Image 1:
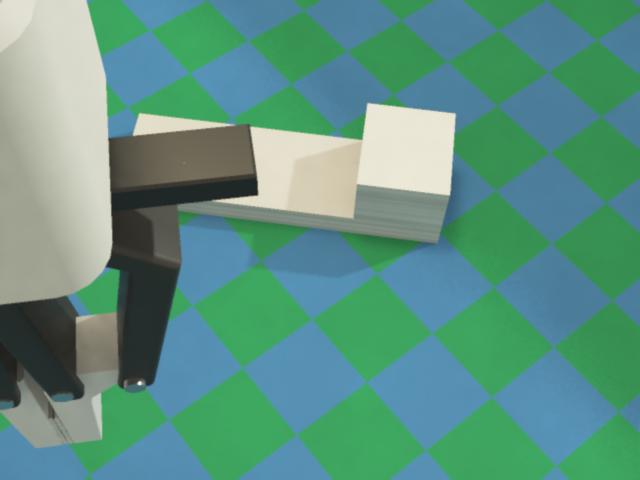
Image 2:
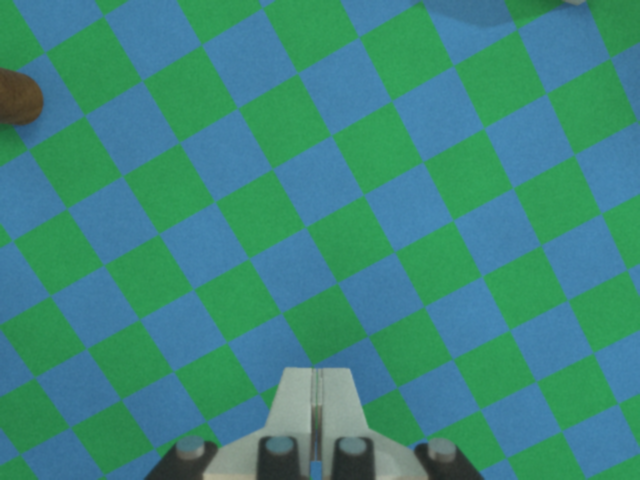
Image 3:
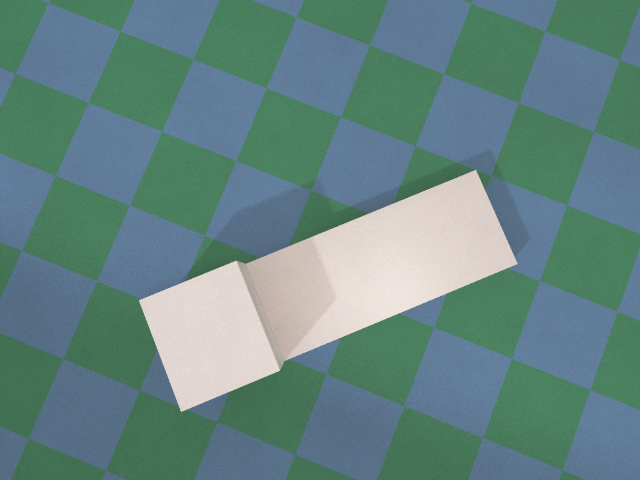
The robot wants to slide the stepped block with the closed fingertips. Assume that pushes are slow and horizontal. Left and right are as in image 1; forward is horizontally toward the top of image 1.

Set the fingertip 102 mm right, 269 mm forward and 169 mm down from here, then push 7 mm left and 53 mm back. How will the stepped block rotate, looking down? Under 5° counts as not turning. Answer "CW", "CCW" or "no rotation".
CW
